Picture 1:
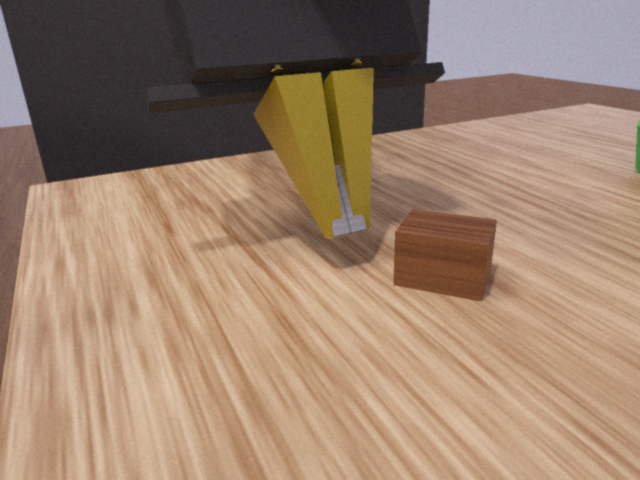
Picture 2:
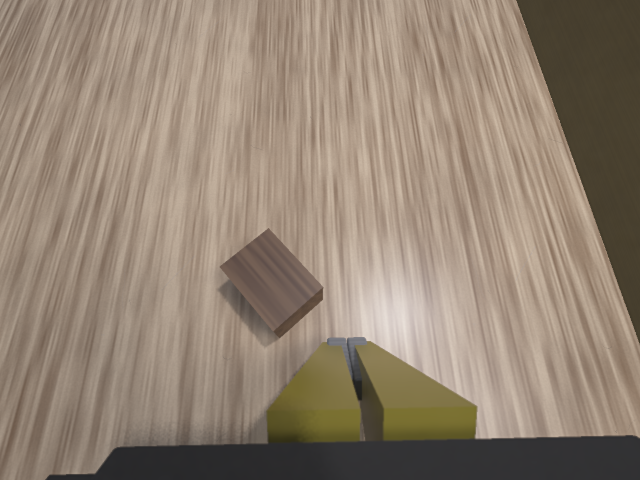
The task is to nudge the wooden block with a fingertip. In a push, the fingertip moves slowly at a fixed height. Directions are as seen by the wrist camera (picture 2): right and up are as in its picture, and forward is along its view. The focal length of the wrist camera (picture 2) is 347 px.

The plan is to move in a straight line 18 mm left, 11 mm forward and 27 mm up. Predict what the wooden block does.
It slides, and turns counterclockwise by about 20° (seen from above).

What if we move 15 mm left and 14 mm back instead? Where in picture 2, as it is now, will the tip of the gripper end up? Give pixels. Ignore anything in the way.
[305, 359]

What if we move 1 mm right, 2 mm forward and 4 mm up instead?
[348, 335]

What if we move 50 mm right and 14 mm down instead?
[478, 382]

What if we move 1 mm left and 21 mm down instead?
[344, 401]
